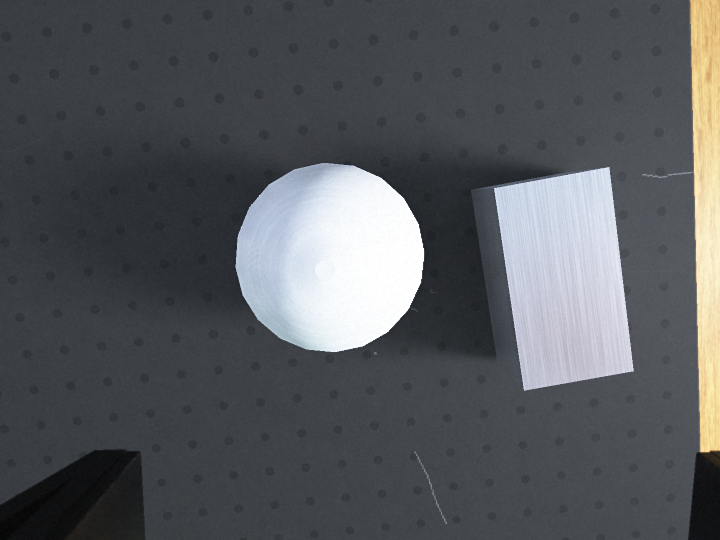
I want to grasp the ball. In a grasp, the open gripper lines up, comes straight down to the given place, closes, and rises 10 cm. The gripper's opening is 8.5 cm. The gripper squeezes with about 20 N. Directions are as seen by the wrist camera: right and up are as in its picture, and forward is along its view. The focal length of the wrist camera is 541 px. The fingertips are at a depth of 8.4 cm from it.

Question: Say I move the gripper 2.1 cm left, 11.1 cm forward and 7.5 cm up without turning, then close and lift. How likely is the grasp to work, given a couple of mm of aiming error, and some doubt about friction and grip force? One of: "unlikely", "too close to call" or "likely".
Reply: unlikely

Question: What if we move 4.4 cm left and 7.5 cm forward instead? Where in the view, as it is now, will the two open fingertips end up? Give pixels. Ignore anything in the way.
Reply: (94, 389) and (384, 390)
